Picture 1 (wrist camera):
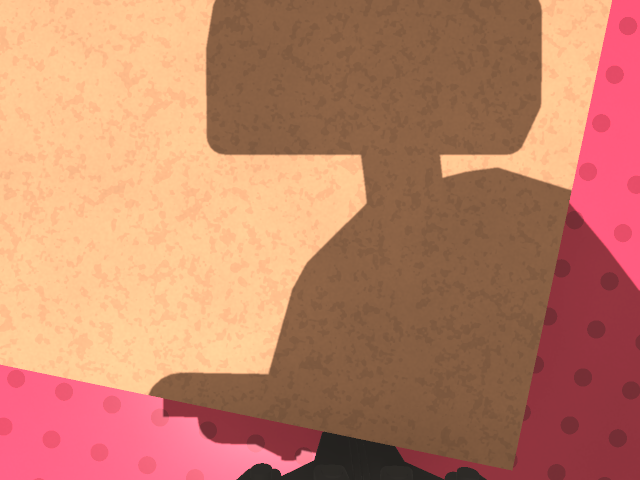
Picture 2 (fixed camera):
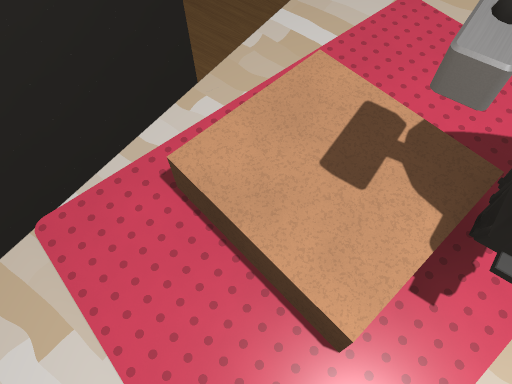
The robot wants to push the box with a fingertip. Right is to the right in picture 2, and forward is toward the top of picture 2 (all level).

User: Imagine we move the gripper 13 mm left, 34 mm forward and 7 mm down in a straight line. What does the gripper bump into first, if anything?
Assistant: The box
